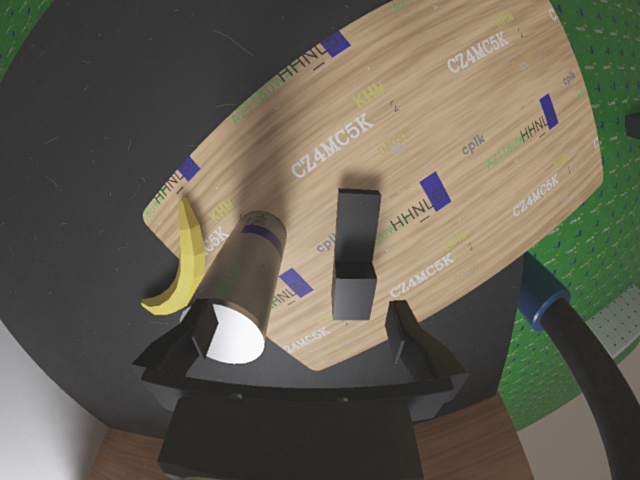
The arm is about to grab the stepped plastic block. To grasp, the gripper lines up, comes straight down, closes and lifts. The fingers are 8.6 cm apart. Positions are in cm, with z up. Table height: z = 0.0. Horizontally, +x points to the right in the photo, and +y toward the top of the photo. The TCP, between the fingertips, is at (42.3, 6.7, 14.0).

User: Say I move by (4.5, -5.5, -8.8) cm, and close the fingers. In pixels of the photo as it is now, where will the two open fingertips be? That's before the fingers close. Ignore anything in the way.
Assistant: (310, 290) and (406, 288)

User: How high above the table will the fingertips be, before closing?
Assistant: 5.3 cm

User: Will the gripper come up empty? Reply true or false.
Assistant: true

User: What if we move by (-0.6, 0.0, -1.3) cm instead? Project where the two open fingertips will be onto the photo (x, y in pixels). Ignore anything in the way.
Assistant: (212, 295) and (371, 297)

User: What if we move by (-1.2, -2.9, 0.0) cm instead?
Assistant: (208, 346) and (356, 351)

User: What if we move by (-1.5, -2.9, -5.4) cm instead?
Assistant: (227, 290) and (345, 291)

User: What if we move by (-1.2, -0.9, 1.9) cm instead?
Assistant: (187, 349) and (366, 357)
